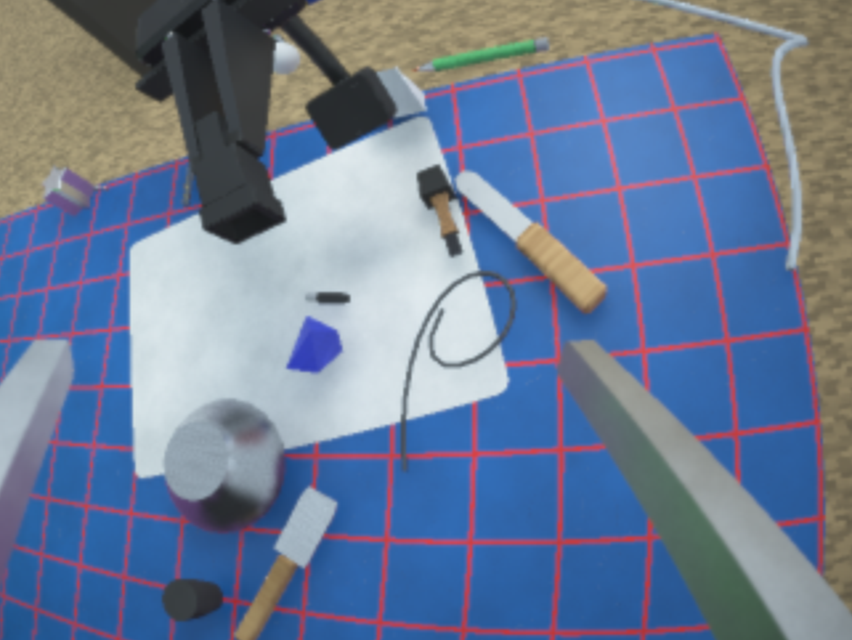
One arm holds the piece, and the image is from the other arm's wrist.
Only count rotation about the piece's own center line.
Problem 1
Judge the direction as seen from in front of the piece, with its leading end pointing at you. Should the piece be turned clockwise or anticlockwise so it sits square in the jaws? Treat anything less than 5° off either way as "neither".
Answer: Anticlockwise
